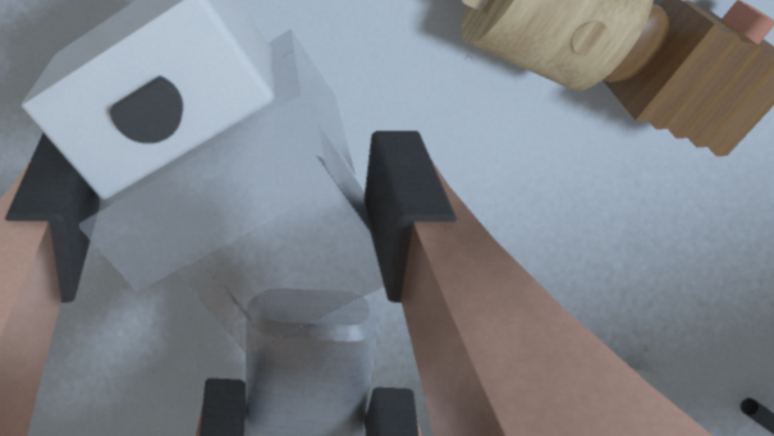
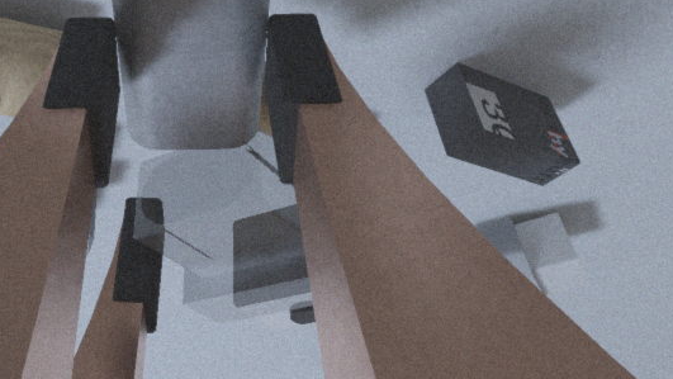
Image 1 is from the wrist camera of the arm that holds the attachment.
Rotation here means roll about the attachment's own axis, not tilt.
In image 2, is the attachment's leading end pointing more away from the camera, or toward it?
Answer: toward
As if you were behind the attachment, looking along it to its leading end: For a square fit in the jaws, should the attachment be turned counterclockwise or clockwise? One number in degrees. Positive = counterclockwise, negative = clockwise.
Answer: 2
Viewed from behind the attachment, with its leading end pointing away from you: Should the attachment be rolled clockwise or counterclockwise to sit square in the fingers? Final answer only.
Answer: counterclockwise
